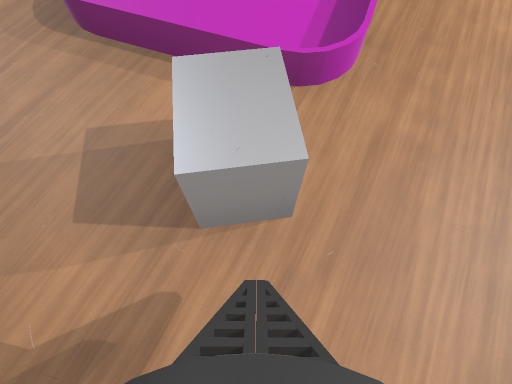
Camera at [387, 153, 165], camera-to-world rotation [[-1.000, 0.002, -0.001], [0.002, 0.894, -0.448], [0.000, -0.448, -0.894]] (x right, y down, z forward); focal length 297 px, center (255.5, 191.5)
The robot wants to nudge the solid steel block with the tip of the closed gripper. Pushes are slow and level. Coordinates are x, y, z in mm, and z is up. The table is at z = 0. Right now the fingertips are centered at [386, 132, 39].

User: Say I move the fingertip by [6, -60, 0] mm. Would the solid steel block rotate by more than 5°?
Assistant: No

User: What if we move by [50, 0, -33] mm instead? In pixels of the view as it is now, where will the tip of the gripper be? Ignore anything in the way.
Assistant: [158, 296]
